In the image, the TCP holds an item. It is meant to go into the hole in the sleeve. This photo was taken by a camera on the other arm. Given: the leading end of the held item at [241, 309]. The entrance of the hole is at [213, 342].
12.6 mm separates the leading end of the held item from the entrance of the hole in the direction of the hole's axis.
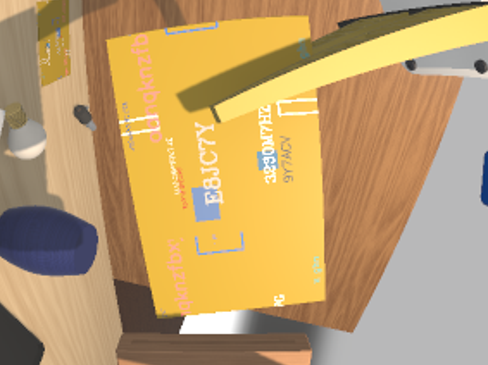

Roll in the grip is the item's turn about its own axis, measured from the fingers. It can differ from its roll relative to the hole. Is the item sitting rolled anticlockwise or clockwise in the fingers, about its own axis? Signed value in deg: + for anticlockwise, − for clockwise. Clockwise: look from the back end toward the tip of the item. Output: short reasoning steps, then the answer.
Across its tip, its midline runs from [161, 318] to [320, 300]
Square in the fingers, that would run from [163, 332] to [310, 289]
So it's rolled about 20° clockwise
=> -20
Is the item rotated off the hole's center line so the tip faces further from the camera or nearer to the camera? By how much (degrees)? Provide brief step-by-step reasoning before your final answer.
If it were straight, the item would be seen about 61° from end-on
It's seen about 60° from end-on
Its back end leans 61 - 60 = 1° nearer to the camera, so its tip points further from the camera
=> further, 1 degree
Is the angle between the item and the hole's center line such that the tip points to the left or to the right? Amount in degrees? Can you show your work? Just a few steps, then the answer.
Tip at [241, 309]
50 mm back along its center line: [223, 150]
If it were straight, that would be at [245, 149]
The difference has a component of 22.4 px to the left
At about 3.66 px/mm, that's 22.4 / 3.66 = 6.1 mm
Its back end leans asin(6.1 / 50) = 7° that way, so its tip points to the right
=> right, 7 degrees
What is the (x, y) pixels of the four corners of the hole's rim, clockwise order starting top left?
[134, 340], [293, 340], [294, 343], [133, 343]
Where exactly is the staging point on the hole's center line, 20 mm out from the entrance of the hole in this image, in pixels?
[213, 288]
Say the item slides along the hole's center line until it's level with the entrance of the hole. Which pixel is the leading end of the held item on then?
[239, 342]
